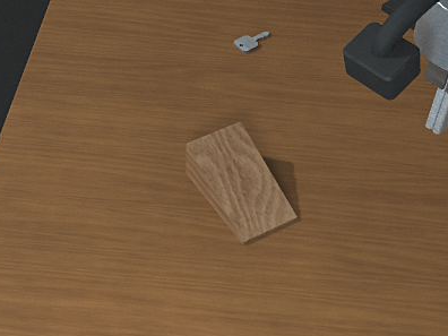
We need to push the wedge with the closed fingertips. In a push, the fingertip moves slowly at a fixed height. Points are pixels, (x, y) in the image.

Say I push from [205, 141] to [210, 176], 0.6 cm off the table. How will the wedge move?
It slides, and turns counterclockwise by about 15° (seen from above).
